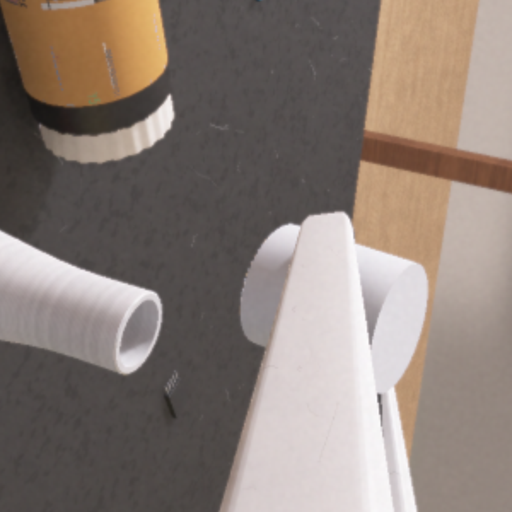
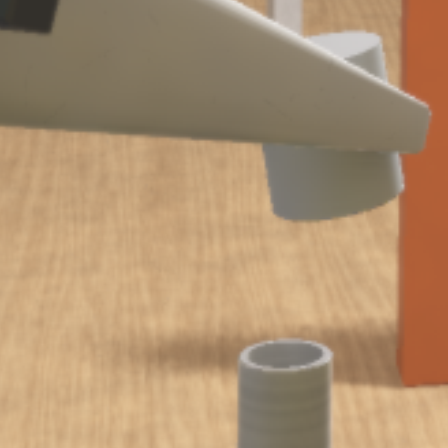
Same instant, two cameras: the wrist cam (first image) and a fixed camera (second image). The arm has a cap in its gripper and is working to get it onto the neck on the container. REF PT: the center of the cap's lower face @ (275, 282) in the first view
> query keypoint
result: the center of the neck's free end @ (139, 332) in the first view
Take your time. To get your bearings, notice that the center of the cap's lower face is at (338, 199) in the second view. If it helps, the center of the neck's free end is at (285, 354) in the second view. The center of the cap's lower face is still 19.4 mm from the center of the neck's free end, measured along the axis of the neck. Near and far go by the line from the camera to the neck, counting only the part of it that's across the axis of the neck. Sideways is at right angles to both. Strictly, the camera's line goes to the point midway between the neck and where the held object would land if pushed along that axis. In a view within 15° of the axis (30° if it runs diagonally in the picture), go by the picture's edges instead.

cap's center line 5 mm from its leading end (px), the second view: (333, 167)
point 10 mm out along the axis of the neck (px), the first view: (192, 349)
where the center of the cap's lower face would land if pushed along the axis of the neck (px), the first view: (173, 254)
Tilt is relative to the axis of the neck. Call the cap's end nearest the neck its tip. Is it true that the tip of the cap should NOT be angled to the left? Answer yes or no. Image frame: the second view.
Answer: no
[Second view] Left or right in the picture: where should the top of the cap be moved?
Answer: Right
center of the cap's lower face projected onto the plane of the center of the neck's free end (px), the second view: (337, 326)
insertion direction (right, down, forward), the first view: [-0.93, -0.17, 0.32]
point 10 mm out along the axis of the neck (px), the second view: (285, 287)
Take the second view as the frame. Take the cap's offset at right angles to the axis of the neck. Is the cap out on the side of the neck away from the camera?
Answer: Yes
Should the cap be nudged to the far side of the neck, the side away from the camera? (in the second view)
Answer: No
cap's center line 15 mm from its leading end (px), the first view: (354, 311)
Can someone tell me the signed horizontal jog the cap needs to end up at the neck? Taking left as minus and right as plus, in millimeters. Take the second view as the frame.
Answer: -7.6 mm
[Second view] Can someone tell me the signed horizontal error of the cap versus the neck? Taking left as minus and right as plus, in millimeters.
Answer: +7.6 mm
